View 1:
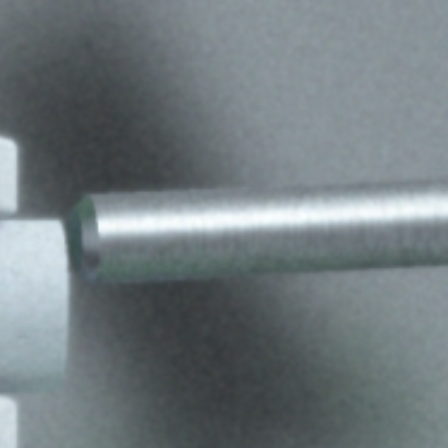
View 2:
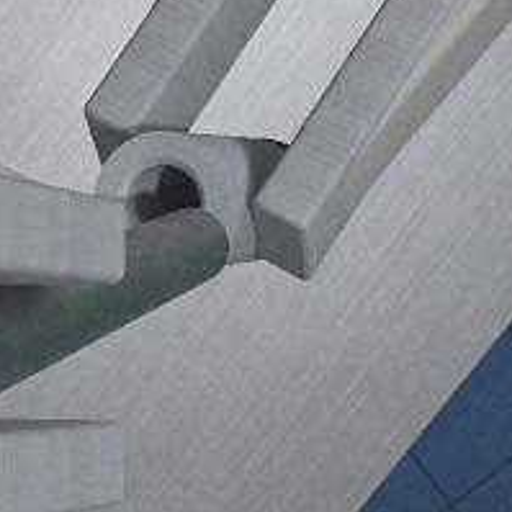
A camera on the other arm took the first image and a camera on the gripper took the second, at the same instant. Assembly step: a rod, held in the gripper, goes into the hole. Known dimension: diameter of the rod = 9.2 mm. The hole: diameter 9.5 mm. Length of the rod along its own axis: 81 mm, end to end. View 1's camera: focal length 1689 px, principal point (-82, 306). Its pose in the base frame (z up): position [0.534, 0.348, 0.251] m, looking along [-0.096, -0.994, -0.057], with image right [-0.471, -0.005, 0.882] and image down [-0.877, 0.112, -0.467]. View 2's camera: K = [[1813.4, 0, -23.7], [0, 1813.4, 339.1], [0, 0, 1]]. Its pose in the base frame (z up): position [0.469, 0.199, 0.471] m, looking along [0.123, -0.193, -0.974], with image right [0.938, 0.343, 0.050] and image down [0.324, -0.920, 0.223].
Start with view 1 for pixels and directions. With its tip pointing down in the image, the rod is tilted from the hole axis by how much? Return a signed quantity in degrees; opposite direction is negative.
3
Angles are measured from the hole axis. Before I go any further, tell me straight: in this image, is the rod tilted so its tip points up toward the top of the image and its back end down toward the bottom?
No
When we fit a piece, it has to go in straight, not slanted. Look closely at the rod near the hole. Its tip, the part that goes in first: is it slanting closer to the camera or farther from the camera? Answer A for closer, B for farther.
A
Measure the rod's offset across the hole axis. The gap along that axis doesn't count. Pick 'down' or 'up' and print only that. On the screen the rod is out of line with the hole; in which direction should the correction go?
down
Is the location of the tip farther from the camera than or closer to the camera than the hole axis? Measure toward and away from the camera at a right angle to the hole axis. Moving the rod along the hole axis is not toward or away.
farther
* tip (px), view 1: (75, 240)
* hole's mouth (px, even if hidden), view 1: (57, 306)
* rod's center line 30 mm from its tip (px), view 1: (357, 226)
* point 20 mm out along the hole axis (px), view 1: (255, 306)
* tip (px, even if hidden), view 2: (195, 244)
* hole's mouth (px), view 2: (160, 203)
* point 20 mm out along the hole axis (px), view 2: (102, 205)
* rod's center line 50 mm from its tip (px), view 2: (36, 318)
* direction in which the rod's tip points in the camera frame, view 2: [0.41, -0.19, 0.89]
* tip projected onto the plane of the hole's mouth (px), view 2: (200, 243)
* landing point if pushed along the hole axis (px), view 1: (55, 240)
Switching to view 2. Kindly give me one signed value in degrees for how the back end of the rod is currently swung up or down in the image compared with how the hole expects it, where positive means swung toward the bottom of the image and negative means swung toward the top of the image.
+6°
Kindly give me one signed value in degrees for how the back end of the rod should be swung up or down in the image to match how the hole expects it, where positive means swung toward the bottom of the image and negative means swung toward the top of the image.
-6°
